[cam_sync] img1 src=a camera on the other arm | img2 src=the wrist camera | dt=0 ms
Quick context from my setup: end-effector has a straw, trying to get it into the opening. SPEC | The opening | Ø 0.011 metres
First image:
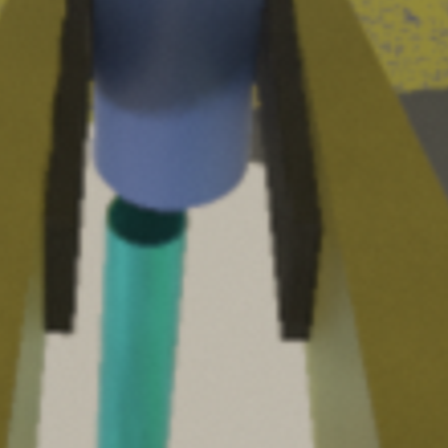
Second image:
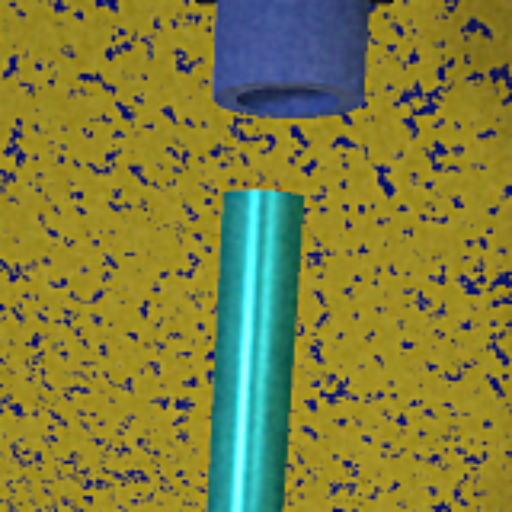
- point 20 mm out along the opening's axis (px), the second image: (278, 297)
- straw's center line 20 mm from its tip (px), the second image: (252, 384)
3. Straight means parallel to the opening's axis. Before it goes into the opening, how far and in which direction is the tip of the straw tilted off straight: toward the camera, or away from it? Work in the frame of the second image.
3° toward the camera
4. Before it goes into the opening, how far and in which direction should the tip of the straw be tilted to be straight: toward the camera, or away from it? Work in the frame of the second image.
3° away from the camera
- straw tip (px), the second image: (263, 195)
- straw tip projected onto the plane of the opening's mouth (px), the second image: (267, 102)
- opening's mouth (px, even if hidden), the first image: (170, 155)
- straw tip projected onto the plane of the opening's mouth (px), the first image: (149, 148)
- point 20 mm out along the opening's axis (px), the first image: (164, 295)
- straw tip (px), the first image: (146, 216)
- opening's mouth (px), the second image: (288, 100)
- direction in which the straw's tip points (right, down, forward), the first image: [0.04, -0.82, -0.56]
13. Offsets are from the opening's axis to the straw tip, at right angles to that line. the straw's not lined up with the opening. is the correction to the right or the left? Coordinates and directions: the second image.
to the right
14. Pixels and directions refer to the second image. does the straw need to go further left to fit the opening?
no
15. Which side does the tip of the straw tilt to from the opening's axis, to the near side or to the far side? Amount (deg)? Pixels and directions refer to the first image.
near side, 3°
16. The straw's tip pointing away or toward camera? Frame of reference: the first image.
toward
